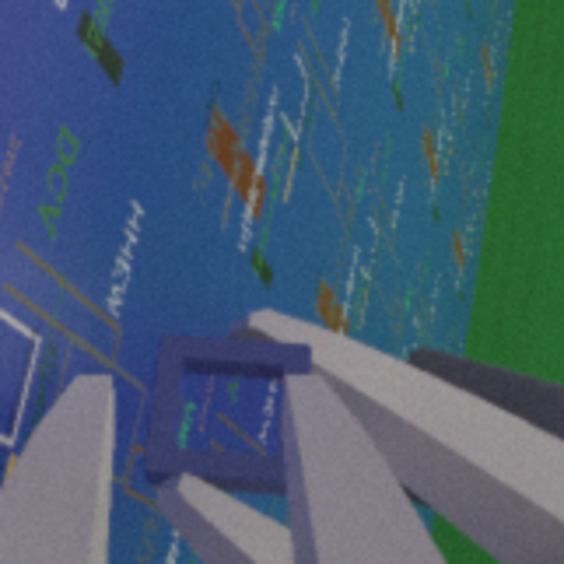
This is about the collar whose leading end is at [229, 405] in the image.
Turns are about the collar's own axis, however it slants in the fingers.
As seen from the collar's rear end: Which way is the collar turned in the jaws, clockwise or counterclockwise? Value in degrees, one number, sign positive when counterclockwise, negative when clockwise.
-15
